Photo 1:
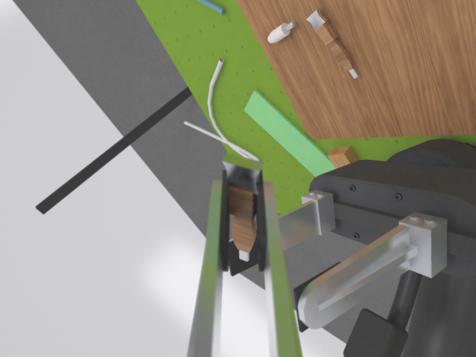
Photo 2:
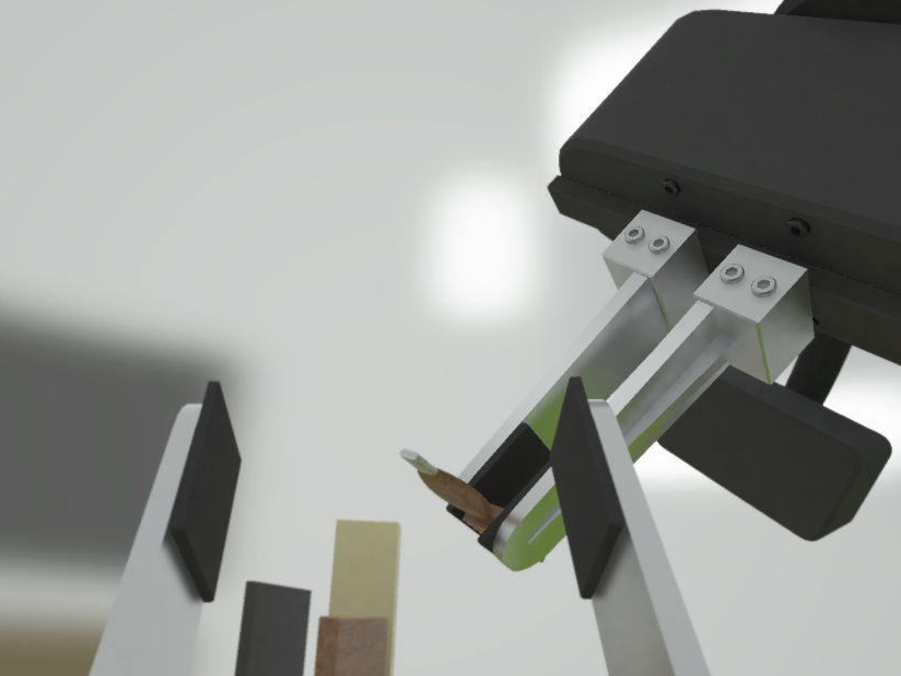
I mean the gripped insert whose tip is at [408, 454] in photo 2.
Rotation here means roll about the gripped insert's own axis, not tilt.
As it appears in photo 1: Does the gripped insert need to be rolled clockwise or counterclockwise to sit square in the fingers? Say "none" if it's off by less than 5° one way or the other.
counterclockwise
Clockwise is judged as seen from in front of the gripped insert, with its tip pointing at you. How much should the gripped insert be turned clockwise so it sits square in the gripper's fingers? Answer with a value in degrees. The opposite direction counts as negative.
22
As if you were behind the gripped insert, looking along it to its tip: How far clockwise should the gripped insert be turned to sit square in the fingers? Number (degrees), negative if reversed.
-22
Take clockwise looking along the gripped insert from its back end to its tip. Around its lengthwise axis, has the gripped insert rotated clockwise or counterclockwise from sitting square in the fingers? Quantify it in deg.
22° clockwise
